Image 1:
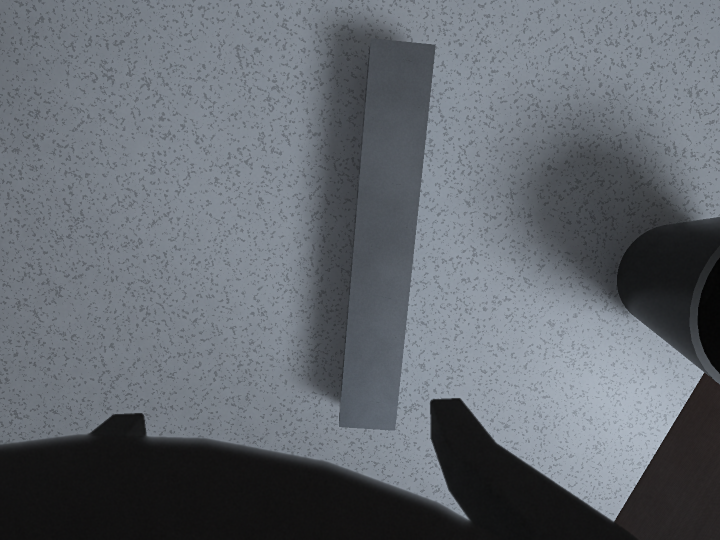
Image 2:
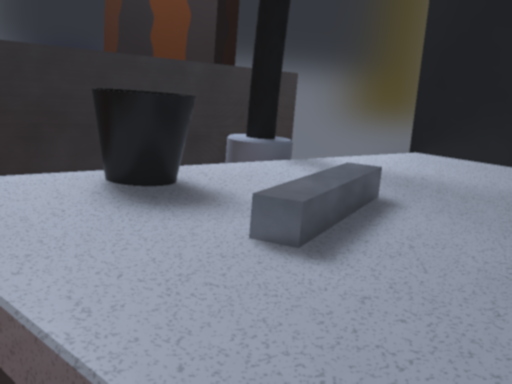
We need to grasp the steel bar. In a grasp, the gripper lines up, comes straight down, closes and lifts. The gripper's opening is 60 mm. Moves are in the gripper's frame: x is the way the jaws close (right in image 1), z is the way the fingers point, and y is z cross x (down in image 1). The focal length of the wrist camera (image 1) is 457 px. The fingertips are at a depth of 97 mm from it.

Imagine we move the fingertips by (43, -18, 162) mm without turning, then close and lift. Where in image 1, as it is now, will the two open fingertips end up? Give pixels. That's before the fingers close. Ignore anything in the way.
(347, 247) and (454, 243)

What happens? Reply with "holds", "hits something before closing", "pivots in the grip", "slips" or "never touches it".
holds

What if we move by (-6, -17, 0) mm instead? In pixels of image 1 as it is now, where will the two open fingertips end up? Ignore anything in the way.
(105, 357) and (399, 344)

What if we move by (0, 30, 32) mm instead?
(206, 471) and (411, 460)

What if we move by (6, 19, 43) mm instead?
(232, 417) and (424, 408)

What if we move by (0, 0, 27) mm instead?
(190, 381) and (412, 371)

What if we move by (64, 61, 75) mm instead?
(407, 470) and (556, 463)

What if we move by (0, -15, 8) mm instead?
(153, 351) and (423, 339)
